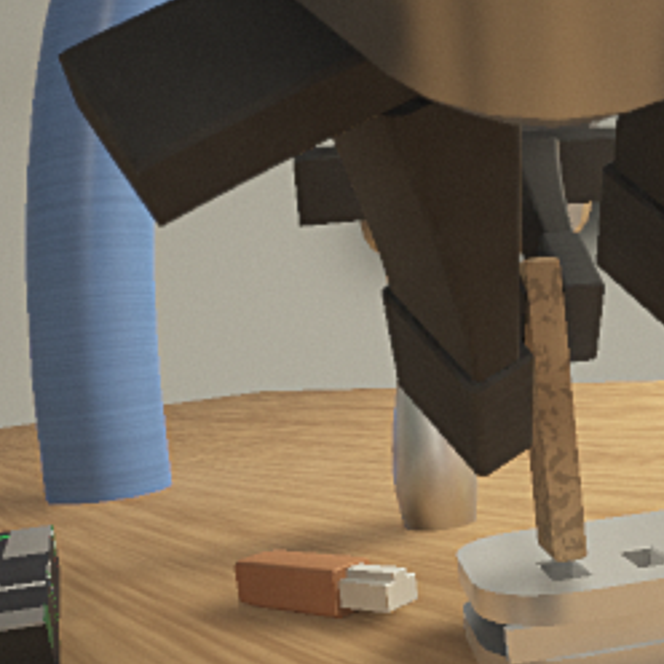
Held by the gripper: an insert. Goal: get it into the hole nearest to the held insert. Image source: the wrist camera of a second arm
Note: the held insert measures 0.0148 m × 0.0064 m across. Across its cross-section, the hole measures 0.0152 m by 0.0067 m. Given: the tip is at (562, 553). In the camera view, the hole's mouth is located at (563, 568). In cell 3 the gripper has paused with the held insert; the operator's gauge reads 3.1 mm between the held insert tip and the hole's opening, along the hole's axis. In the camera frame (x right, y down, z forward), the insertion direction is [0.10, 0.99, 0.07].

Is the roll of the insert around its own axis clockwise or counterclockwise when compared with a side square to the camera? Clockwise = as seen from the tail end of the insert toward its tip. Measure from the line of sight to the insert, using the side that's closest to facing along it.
counterclockwise
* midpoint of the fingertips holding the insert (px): (542, 329)
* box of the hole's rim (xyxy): [538, 557, 589, 580]
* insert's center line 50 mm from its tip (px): (537, 295)
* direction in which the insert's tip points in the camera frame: [0.10, 0.99, 0.07]
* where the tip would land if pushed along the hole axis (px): (563, 568)
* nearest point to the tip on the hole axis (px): (561, 553)
